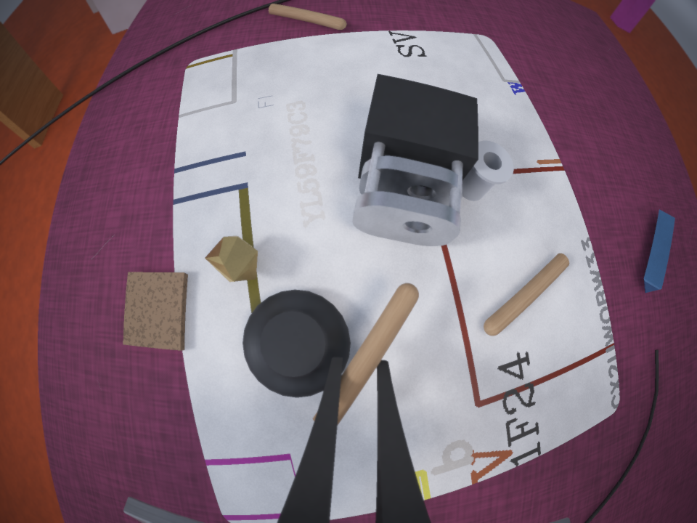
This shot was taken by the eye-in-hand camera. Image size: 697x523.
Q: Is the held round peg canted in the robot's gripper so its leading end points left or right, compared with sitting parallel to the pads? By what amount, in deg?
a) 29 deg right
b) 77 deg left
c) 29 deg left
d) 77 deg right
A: a
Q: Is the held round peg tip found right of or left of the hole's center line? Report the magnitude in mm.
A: Right, 1.6 mm
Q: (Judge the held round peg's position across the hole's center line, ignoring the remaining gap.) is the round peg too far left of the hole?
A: no
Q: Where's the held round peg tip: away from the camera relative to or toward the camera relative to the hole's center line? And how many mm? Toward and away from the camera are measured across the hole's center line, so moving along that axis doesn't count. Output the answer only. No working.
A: Toward, 0.5 mm
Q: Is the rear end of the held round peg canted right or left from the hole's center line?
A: Left
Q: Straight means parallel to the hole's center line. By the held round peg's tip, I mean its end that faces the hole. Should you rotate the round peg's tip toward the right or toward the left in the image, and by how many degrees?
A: Toward the left, 21°
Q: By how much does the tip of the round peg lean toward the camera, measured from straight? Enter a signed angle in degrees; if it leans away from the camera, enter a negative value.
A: -4°
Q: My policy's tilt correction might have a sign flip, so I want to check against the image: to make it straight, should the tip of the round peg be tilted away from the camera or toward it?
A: The tip should be tilted toward the camera.
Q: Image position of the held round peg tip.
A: [412, 285]
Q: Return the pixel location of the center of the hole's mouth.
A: [417, 227]
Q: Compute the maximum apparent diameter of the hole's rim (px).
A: 25 px
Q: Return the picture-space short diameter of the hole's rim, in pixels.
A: 9 px
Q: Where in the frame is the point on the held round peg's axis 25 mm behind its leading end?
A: [381, 336]
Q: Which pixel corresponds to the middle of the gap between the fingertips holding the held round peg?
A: [359, 361]
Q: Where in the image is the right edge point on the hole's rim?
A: [429, 229]
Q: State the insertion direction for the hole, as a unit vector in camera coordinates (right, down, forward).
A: [0.19, -0.95, 0.24]
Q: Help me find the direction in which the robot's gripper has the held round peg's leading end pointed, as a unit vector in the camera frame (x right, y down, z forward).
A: [0.54, -0.81, 0.21]
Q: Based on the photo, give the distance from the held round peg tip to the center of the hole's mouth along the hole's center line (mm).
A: 25.8 mm
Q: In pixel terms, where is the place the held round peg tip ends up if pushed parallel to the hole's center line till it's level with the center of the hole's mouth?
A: [420, 227]
